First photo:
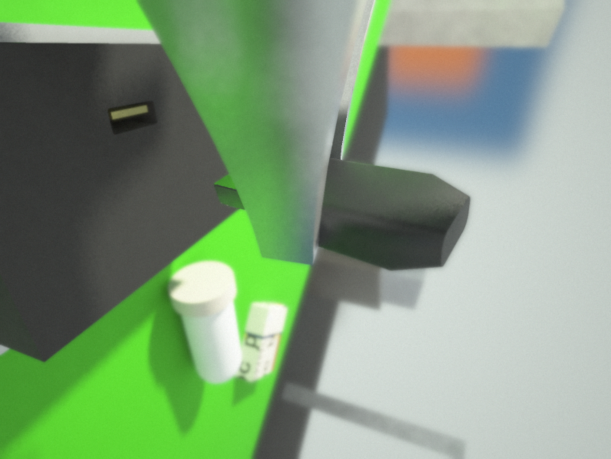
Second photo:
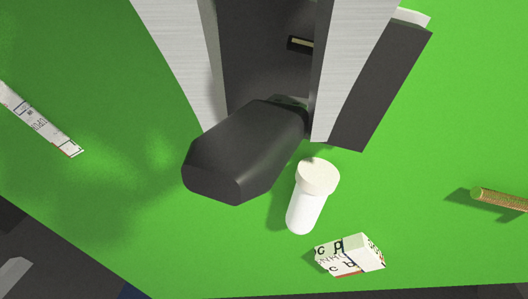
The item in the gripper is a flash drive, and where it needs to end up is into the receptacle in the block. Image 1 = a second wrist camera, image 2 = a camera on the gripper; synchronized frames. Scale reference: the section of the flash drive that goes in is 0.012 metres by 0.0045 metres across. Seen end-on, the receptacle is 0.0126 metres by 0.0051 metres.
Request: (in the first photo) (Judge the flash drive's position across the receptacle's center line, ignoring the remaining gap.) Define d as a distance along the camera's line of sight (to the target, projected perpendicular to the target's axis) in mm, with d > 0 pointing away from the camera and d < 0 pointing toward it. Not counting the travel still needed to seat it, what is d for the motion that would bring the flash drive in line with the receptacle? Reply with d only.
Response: -3
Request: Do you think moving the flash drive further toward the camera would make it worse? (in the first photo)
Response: No
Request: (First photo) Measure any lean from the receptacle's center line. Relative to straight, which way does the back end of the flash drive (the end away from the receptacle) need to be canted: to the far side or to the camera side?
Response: Far side
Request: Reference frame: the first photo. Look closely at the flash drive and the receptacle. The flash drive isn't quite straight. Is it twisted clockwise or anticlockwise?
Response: anticlockwise
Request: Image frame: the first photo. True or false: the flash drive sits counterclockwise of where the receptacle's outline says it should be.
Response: True.
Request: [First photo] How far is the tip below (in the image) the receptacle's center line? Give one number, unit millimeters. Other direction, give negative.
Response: 10
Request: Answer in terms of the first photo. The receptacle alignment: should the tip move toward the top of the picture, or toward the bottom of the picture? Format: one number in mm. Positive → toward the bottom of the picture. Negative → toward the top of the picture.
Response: -10
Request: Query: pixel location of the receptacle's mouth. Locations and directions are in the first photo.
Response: (134, 116)
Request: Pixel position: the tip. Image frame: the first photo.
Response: (237, 179)
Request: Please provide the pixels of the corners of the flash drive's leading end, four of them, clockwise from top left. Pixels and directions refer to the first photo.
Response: (212, 183), (255, 156), (260, 175), (219, 203)
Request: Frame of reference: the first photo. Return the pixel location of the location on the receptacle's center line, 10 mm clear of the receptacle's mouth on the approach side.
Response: (173, 120)
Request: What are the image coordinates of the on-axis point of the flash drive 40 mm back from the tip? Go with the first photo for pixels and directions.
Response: (435, 225)
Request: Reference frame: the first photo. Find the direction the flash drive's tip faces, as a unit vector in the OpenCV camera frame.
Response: [-0.79, -0.24, 0.56]
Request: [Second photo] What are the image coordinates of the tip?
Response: (292, 103)
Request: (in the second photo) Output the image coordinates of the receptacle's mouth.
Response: (304, 46)
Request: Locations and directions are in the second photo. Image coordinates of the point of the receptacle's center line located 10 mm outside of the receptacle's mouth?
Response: (304, 54)
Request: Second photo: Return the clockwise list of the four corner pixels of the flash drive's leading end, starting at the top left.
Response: (274, 93), (312, 99), (310, 113), (273, 107)
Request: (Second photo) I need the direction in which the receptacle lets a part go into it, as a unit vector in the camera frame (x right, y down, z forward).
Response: [0.13, -0.61, 0.78]
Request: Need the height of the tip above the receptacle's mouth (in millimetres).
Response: 24 mm
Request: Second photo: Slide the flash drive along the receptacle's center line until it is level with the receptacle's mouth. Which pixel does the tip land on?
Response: (294, 74)
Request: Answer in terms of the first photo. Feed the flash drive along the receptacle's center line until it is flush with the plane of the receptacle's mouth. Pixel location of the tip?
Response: (143, 165)
